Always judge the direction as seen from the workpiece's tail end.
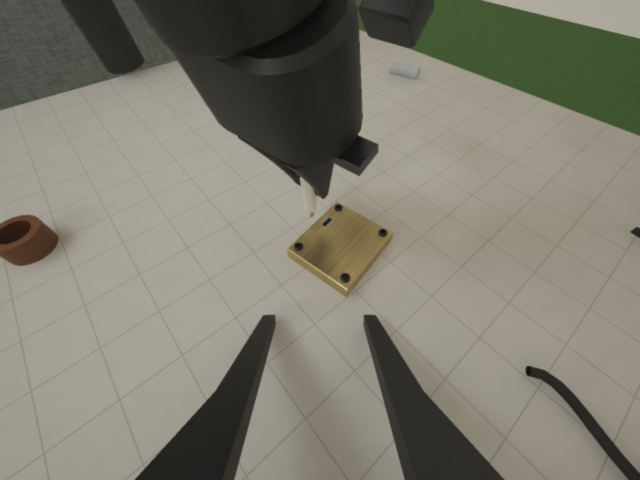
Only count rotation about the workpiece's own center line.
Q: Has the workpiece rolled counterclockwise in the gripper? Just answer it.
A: Yes

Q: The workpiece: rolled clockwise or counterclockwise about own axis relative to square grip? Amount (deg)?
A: 30 deg counterclockwise
